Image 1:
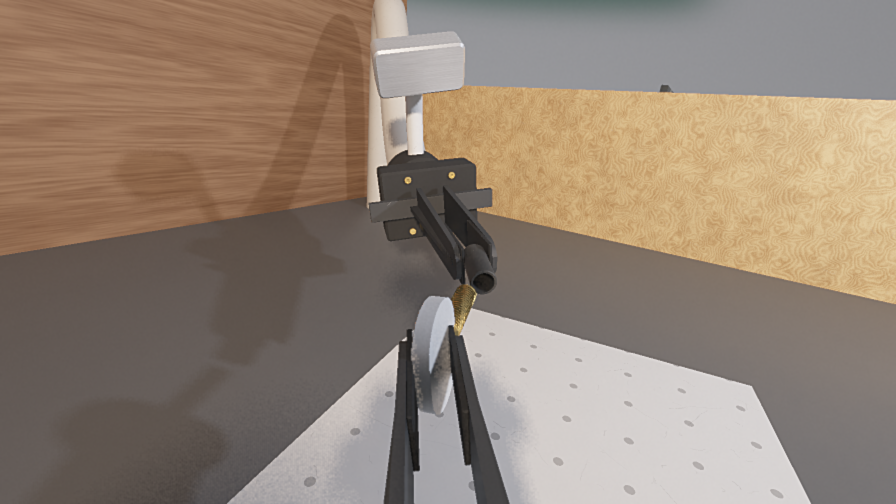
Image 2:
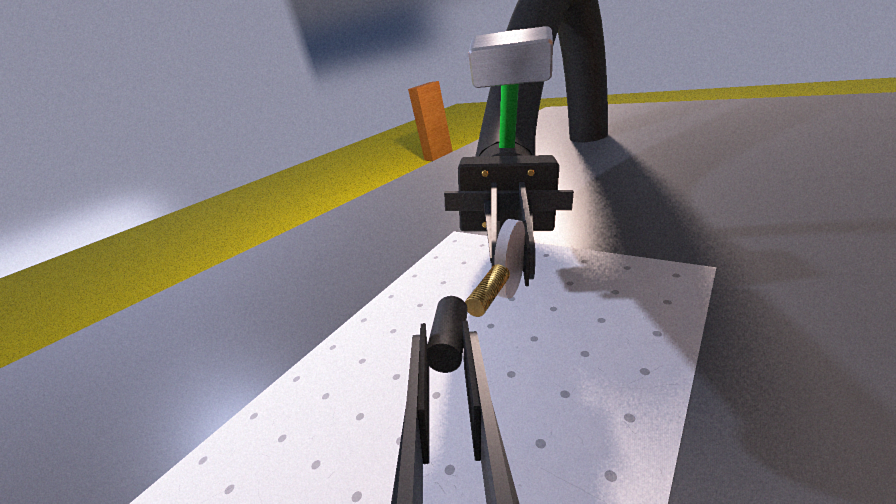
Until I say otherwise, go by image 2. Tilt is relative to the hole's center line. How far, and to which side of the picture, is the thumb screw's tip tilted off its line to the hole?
21° to the left
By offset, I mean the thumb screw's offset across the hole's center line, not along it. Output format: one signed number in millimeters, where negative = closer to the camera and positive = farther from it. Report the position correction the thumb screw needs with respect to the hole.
-1.0
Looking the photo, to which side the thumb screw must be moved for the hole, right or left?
Left
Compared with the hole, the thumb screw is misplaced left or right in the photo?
Right
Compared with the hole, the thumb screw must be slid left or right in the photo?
Left
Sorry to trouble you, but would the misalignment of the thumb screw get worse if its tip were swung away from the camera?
Yes
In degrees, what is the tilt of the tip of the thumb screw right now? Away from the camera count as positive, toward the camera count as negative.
+6°
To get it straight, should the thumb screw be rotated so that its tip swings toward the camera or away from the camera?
Toward the camera
